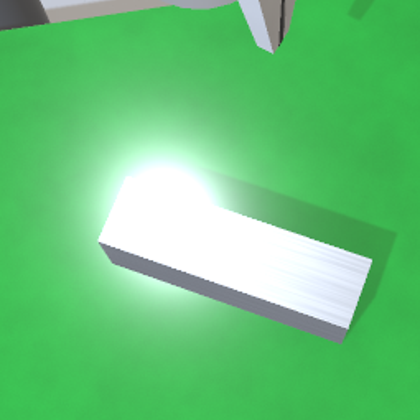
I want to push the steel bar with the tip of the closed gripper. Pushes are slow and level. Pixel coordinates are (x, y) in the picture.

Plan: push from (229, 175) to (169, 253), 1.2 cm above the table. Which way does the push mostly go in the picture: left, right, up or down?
down

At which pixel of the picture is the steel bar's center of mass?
(236, 261)

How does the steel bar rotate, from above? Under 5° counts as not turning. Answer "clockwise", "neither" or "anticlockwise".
anticlockwise
